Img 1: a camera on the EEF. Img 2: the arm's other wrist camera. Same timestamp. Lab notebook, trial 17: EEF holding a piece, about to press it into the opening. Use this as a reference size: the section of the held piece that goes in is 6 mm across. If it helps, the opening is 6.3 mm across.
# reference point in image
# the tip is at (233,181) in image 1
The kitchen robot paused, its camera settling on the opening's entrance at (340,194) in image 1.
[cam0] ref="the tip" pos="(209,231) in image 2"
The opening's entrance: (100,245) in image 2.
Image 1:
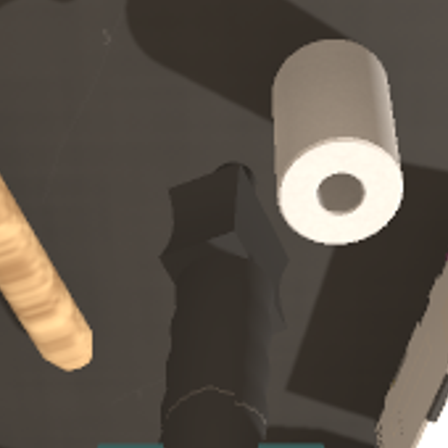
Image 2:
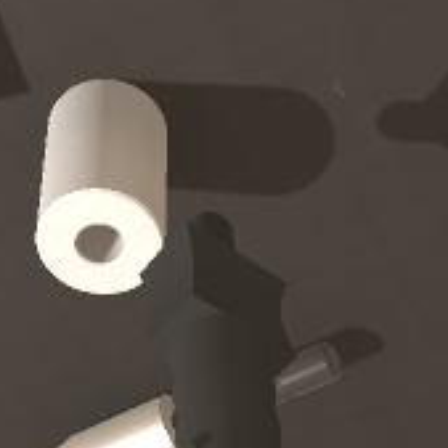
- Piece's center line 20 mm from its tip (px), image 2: (218,333)
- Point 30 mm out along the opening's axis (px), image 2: (89,407)
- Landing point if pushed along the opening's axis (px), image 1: (233,173)
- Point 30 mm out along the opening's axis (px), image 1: (354,343)
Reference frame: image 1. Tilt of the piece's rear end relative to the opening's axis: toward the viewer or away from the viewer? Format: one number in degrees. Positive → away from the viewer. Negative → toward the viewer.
-1
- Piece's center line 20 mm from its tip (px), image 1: (225,276)
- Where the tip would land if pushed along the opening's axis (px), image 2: (208,222)
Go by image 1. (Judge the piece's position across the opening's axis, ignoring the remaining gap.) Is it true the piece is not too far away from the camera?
Yes
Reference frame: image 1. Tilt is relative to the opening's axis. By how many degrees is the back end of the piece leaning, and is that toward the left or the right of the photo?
3°, toward the left.
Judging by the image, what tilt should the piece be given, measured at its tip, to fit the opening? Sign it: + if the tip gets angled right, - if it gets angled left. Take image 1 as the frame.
-3°
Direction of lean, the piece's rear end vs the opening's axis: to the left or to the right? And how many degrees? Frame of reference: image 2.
3° right
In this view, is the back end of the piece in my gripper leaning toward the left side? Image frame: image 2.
No
